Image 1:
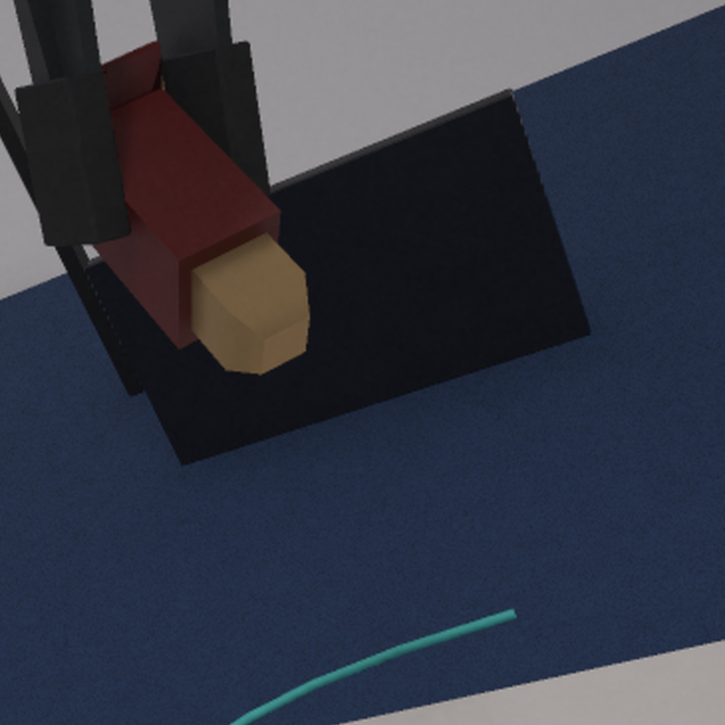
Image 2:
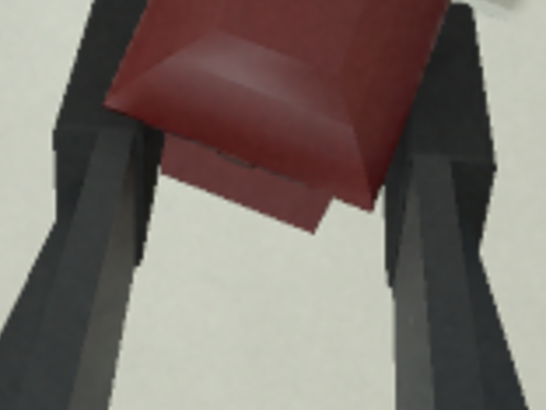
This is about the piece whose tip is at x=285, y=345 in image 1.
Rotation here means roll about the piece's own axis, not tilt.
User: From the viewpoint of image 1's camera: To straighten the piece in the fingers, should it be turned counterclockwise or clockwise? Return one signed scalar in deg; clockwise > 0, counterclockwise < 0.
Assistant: 17
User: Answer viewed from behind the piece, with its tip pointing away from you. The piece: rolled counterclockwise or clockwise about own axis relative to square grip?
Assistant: Clockwise
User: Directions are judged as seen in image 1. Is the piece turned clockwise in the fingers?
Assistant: No
